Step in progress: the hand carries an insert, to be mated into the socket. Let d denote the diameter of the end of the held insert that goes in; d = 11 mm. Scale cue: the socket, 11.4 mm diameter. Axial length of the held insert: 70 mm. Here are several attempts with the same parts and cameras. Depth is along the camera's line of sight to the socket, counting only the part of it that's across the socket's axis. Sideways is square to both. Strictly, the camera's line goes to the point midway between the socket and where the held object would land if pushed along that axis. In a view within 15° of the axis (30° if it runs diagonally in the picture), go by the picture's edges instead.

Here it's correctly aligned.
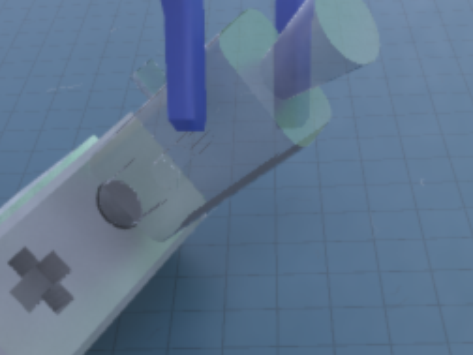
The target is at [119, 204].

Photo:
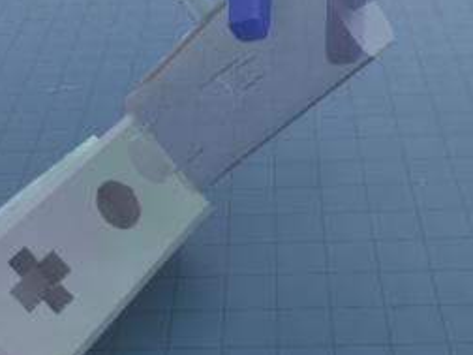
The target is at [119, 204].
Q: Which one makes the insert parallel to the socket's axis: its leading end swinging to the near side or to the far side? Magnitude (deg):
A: 7 degrees to the far side
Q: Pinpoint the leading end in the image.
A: [148, 160]
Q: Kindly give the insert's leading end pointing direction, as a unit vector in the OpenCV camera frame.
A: [-0.65, 0.34, 0.68]

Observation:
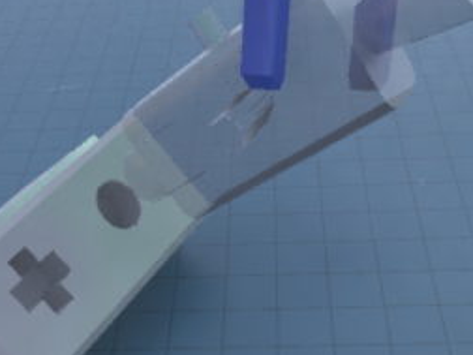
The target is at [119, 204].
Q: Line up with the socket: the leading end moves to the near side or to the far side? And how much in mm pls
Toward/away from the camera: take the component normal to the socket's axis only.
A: 6.7 mm to the far side
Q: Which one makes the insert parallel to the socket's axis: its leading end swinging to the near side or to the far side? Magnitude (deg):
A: 6 degrees to the far side
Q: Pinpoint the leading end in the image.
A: [144, 176]
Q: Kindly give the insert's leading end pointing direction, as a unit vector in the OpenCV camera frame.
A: [-0.70, 0.25, 0.67]

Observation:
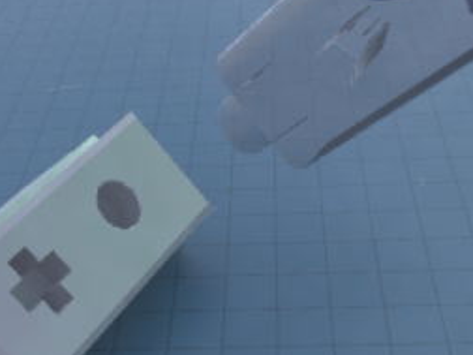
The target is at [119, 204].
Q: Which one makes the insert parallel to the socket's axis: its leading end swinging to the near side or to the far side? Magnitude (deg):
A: 0 degrees
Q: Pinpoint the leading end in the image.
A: [241, 126]
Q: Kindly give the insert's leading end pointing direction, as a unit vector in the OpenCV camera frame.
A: [-0.60, 0.24, 0.76]

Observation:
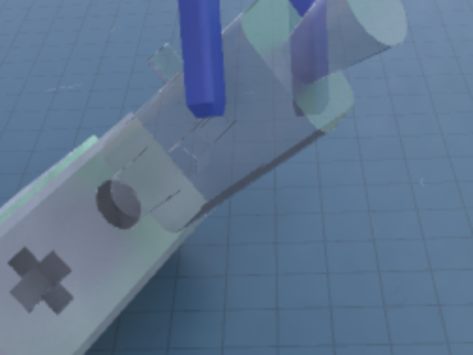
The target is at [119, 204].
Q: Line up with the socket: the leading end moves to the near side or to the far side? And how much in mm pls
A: 0.0 mm
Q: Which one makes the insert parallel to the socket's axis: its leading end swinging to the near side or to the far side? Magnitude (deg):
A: 0 degrees
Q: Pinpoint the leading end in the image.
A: [131, 194]
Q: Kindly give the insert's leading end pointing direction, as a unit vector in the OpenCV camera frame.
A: [-0.61, 0.25, 0.76]

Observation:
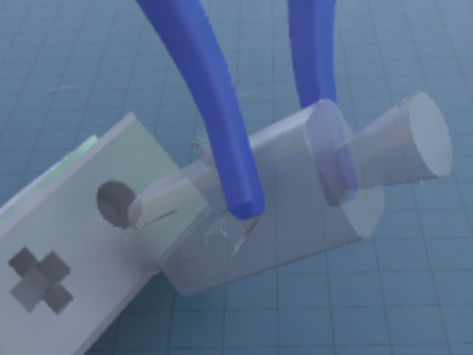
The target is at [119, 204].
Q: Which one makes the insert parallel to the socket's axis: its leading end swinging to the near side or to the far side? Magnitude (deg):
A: 6 degrees to the far side
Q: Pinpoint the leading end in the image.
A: [143, 251]
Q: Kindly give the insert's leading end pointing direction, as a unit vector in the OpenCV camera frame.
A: [-0.73, 0.18, 0.66]

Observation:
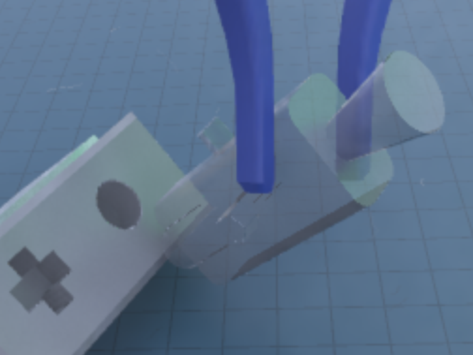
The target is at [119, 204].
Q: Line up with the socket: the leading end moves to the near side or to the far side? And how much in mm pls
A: 6.5 mm to the near side
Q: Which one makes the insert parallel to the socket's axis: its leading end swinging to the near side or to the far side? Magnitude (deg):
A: 2 degrees to the near side
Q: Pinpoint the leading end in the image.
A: [181, 247]
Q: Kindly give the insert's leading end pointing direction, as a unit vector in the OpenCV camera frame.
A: [-0.57, 0.24, 0.79]

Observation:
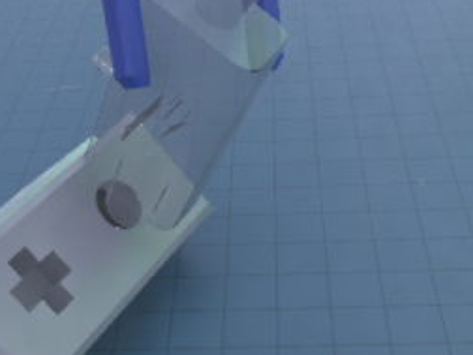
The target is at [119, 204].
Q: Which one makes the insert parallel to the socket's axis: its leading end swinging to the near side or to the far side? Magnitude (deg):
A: 3 degrees to the near side
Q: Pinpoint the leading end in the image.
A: [129, 208]
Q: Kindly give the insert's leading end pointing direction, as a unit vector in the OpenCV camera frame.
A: [-0.36, 0.43, 0.82]
